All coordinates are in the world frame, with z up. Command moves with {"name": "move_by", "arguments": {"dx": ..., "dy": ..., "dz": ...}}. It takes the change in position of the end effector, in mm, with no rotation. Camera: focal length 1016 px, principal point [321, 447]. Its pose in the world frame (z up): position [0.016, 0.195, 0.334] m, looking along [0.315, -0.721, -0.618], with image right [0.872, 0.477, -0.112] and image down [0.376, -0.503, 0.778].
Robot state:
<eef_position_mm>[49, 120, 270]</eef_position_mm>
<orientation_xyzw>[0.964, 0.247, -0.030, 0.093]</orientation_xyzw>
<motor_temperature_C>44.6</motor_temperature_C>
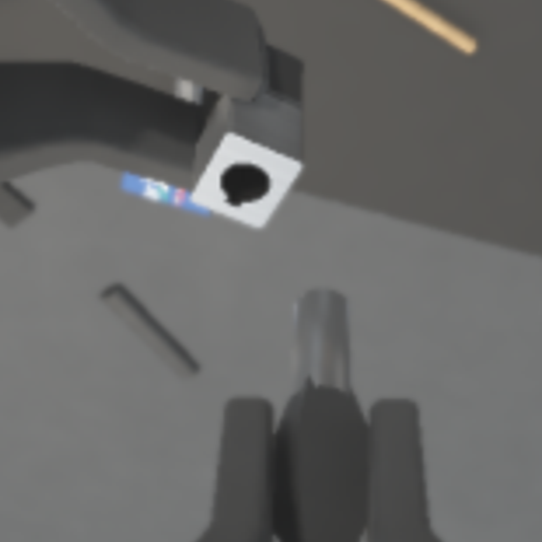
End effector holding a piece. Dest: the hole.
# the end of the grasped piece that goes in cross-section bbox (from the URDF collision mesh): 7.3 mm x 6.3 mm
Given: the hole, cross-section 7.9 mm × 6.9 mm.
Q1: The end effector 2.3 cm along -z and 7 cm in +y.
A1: {"name": "move_by", "arguments": {"dx": 0, "dy": 70, "dz": -23}}
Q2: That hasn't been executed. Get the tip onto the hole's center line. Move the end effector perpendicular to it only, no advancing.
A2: {"name": "move_by", "arguments": {"dx": -5, "dy": -12, "dz": 1}}
